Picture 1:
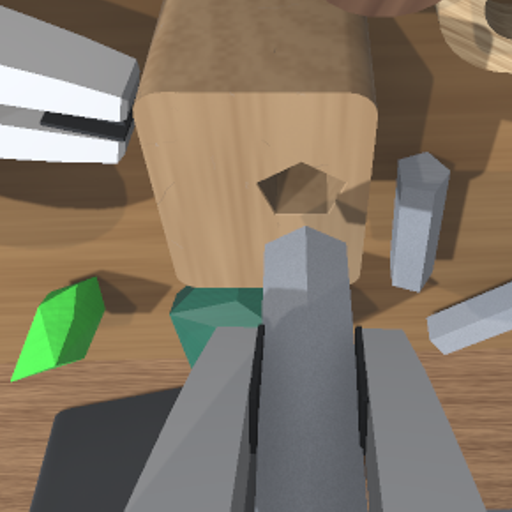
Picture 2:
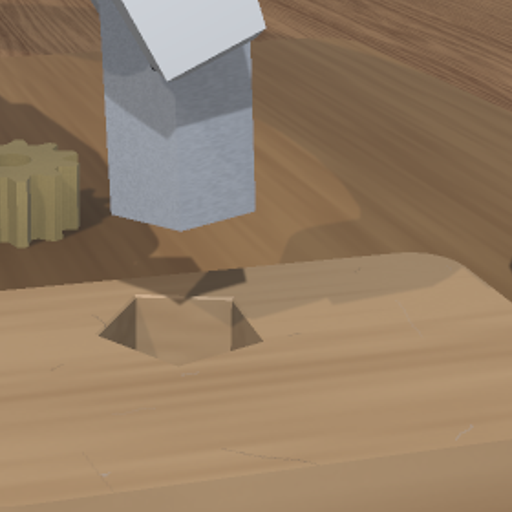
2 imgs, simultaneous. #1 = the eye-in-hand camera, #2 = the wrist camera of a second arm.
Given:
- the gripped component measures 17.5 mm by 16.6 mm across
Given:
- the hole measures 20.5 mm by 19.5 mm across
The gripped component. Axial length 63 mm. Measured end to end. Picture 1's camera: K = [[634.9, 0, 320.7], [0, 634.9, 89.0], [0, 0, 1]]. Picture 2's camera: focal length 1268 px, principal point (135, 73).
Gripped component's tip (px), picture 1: (305, 251)
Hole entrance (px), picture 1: (301, 192)
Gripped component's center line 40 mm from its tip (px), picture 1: (309, 451)
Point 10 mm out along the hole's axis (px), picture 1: (301, 228)
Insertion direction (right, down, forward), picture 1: [-0.01, -0.69, 0.72]
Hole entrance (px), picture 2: (181, 325)
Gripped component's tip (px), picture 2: (183, 204)
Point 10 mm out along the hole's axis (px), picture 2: (182, 250)
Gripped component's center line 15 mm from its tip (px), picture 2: (178, 86)
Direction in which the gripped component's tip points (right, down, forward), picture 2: [0.05, 0.97, 0.23]
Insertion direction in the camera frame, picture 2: [0.00, 0.97, 0.24]
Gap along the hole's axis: 16 mm
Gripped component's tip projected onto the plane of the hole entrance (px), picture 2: (182, 322)
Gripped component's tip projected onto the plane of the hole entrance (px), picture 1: (305, 193)
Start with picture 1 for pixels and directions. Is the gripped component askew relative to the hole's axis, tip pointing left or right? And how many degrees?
Left, 1 degree
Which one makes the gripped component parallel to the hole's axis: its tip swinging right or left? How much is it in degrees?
Right, 1 degree
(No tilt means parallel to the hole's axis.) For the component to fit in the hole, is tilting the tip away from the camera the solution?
No
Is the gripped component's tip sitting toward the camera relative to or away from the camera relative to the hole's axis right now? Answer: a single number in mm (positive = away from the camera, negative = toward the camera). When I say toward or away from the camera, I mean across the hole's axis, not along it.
0
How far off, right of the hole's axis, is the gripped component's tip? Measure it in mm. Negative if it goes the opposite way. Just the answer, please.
1
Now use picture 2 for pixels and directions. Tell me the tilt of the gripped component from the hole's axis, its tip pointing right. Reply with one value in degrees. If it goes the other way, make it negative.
3
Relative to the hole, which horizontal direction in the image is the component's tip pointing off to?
Right
